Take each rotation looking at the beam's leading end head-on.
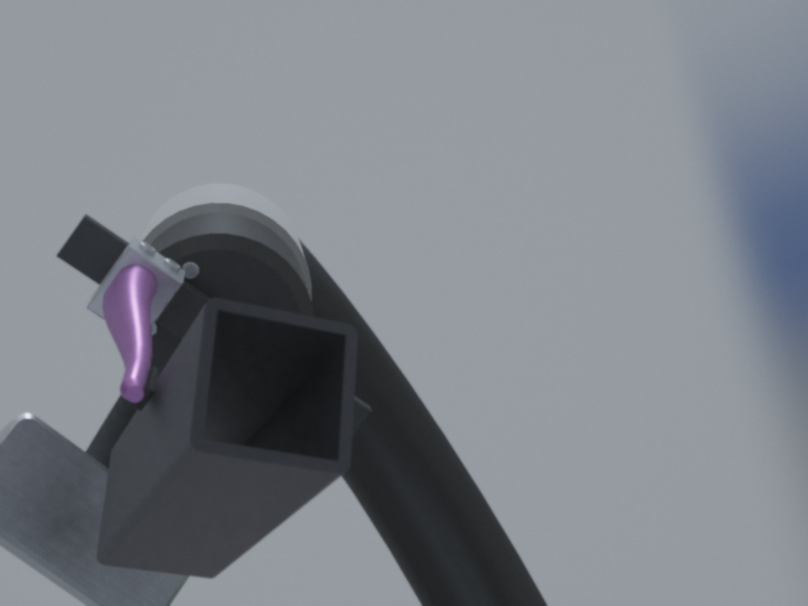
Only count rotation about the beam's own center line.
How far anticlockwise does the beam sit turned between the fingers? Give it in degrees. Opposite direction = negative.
22
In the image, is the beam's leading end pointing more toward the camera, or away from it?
Toward
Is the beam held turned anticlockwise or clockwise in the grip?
Anticlockwise
